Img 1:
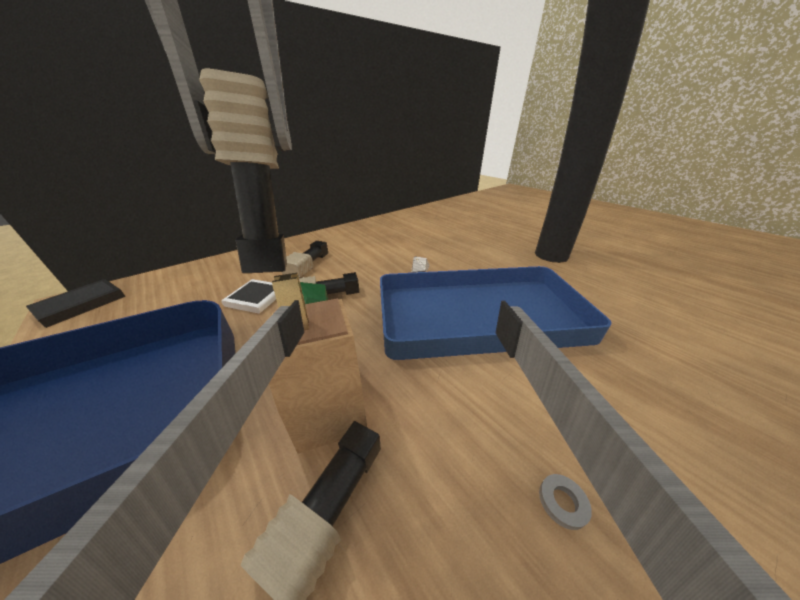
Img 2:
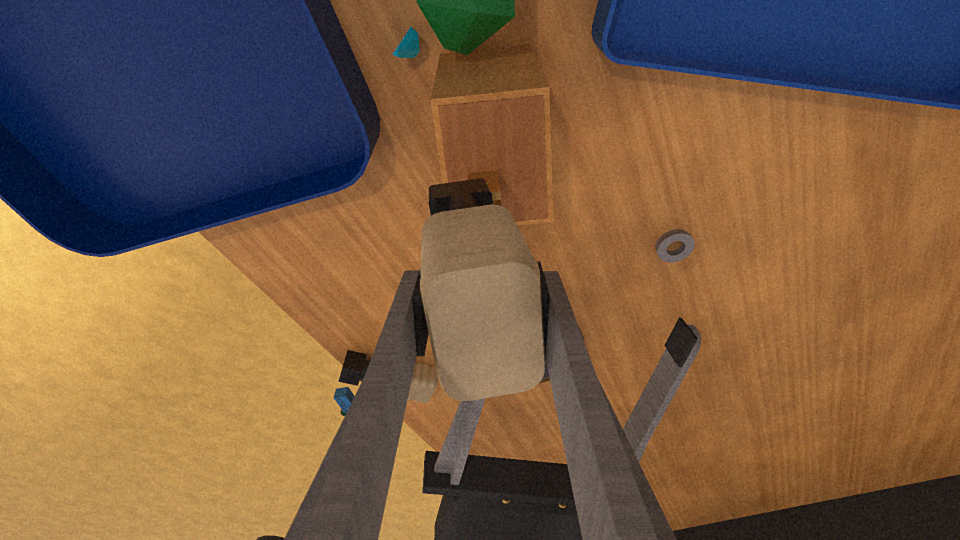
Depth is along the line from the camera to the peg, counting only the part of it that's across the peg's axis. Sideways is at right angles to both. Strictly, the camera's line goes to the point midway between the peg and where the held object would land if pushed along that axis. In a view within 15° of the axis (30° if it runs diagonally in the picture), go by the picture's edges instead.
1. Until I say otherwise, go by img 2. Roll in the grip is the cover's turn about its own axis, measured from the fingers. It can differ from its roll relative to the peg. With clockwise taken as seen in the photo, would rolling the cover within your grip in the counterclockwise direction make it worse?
Yes
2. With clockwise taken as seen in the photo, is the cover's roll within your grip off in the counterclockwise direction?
Yes
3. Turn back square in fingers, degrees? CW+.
+7°
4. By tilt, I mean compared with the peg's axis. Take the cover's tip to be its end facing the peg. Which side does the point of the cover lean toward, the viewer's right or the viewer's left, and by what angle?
The viewer's left, 6°
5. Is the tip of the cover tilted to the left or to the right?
The tip is tilted to the left.
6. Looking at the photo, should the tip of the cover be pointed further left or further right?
It should be pointed further right.
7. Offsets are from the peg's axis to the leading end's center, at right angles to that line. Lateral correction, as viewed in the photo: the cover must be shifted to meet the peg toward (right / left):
Right
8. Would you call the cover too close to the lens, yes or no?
Yes
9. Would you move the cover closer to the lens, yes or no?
No
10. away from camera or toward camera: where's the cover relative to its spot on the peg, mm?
toward camera, 2 mm
